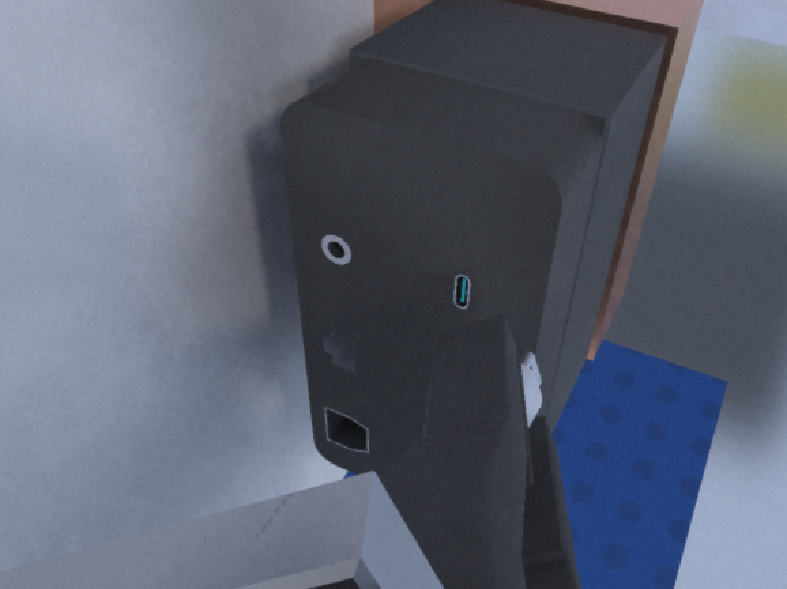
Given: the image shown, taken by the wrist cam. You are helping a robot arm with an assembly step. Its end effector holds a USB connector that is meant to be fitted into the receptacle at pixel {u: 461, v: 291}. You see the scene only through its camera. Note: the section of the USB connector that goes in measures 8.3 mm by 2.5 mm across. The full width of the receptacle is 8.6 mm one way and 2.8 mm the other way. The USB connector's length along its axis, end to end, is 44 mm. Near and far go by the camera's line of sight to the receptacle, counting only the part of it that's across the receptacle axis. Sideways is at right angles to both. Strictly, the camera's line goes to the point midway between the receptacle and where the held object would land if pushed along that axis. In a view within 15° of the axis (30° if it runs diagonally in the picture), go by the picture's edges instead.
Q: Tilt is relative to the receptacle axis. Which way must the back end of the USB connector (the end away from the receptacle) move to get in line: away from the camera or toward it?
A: Away from the camera

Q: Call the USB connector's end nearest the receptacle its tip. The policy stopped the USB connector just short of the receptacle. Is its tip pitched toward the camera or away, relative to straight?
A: Its tip is pitched away from the camera.

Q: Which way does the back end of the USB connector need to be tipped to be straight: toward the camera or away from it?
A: The back end needs to be tipped away from the camera.

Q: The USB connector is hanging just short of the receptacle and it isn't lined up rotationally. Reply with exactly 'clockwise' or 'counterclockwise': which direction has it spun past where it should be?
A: counterclockwise

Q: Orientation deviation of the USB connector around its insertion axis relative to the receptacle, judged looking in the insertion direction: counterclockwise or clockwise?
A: counterclockwise

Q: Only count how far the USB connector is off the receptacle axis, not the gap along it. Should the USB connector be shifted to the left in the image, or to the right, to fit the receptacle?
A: It should be shifted to the left.
